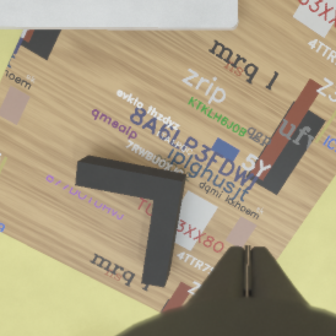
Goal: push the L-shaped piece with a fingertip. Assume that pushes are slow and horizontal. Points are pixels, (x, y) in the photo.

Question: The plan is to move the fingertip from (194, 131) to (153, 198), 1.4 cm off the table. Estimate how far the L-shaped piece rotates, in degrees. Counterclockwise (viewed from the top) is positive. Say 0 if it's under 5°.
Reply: 0
